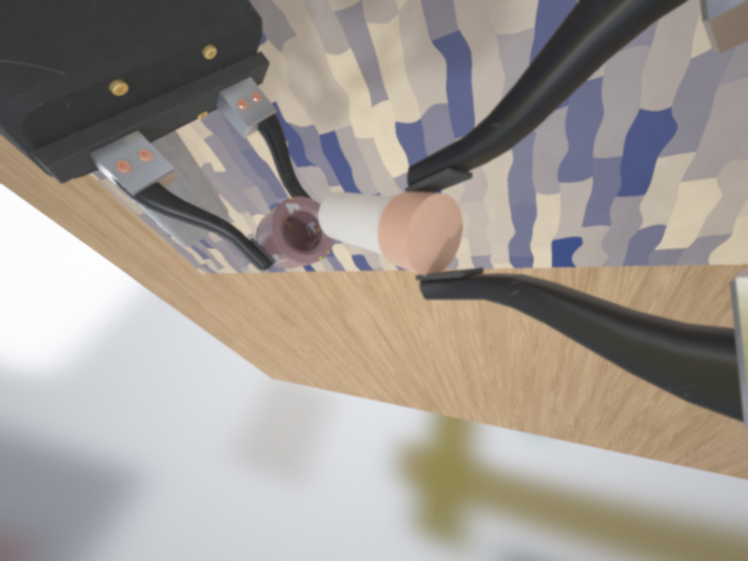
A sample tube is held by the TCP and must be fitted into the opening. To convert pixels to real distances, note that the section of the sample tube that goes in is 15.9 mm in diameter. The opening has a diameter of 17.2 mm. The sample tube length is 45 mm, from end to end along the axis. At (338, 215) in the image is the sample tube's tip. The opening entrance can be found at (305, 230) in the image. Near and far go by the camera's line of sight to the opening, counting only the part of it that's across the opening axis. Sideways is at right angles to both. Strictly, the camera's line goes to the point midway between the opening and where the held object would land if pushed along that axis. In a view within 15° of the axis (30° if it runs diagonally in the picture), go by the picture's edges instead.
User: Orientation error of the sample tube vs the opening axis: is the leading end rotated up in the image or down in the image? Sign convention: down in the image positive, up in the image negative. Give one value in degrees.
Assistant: -18
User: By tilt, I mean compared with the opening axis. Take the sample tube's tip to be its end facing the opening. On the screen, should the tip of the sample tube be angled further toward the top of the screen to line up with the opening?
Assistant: No
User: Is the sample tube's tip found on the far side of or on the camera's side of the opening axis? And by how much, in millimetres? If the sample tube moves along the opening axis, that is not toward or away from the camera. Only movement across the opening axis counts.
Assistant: 0 mm
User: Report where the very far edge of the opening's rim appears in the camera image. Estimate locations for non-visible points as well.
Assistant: (321, 222)
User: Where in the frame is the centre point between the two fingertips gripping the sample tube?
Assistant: (421, 234)
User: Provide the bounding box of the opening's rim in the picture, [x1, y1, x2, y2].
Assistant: [285, 209, 324, 250]
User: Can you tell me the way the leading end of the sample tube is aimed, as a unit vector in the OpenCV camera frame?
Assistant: [-0.60, -0.27, 0.75]
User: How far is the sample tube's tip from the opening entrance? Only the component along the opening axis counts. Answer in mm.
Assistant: 27 mm
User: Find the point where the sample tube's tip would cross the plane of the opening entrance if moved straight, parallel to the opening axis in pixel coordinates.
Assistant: (306, 230)
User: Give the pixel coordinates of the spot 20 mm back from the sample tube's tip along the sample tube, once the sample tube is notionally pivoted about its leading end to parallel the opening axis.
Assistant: (371, 199)
